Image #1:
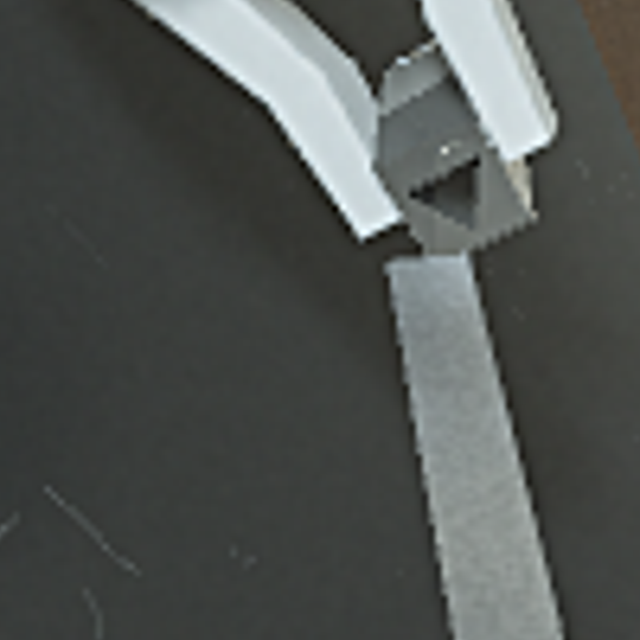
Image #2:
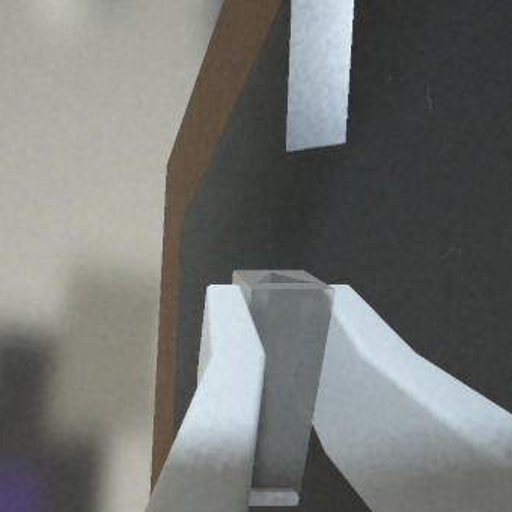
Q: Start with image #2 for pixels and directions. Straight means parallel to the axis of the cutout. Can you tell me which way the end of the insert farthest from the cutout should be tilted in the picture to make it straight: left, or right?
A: Right

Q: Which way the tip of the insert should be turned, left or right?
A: It should be turned to the left.

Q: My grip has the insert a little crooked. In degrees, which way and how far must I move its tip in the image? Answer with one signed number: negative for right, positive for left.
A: 5°

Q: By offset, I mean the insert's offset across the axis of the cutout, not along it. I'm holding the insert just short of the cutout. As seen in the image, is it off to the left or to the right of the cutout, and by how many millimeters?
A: To the right, 3.2 mm

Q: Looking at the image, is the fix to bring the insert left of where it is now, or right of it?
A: The fix is to bring it left.

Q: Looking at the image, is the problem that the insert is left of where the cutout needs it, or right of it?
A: It's right of it.

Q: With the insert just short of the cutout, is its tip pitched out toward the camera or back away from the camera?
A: Out toward the camera
